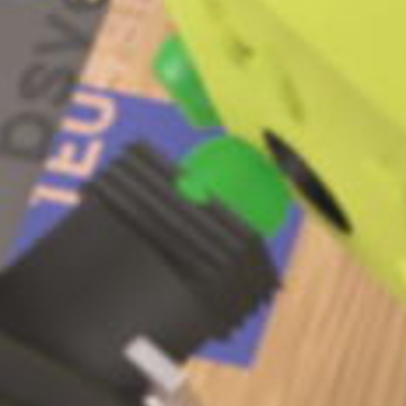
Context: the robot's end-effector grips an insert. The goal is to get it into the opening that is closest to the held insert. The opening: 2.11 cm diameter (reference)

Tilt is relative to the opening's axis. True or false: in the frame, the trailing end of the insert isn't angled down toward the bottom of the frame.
False
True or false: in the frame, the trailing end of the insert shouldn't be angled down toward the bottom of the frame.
True
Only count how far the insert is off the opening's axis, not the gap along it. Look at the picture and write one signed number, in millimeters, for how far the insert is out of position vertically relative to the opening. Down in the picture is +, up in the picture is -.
-6 mm
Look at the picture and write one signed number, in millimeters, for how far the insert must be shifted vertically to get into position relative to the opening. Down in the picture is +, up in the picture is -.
+6 mm
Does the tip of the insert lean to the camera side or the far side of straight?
It leans to the far side, by 4.4°.
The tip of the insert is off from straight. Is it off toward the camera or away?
away
